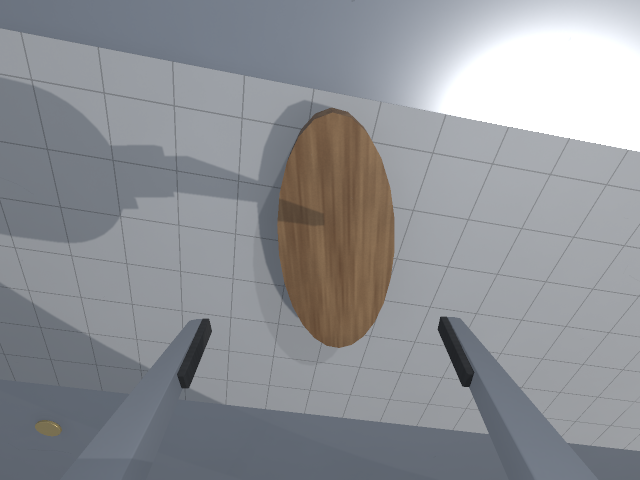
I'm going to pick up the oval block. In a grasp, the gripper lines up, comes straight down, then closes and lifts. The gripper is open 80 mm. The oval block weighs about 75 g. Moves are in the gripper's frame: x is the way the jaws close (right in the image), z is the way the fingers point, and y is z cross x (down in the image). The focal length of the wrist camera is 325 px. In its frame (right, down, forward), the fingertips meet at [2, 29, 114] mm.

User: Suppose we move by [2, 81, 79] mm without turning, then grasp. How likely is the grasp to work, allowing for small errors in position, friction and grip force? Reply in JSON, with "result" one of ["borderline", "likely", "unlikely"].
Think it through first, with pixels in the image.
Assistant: Open fingertips: [268, 332] and [385, 331]
Their height above the table: 3 mm
Way in: clear.
The fingers overlap it by 15 mm from their tips.
They only catch its edge, so the first finger pushes it aside.
Answer: {"result": "unlikely"}
